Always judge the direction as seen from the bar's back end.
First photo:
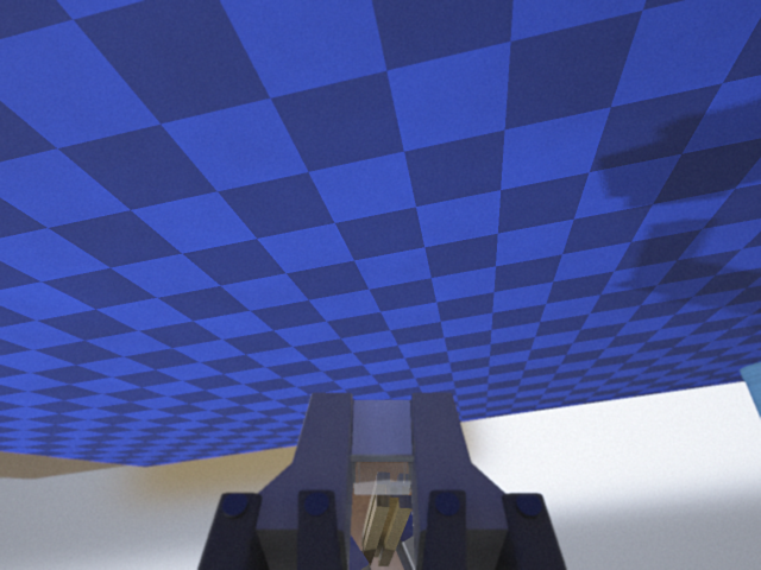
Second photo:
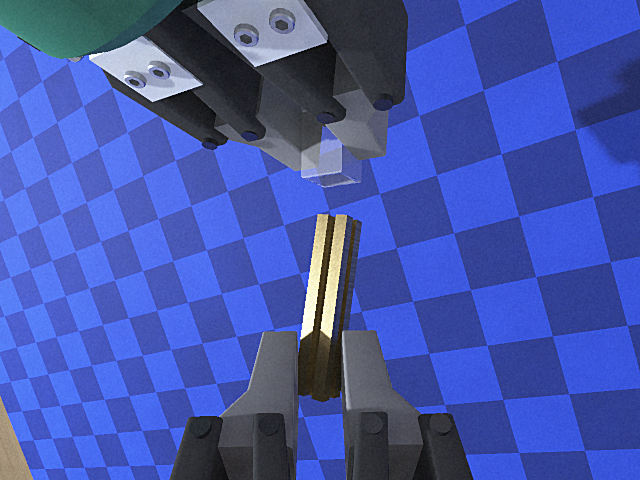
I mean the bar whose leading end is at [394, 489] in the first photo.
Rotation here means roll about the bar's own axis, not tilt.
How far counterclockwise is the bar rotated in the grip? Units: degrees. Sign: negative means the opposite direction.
31

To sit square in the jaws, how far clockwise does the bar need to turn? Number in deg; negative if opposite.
31
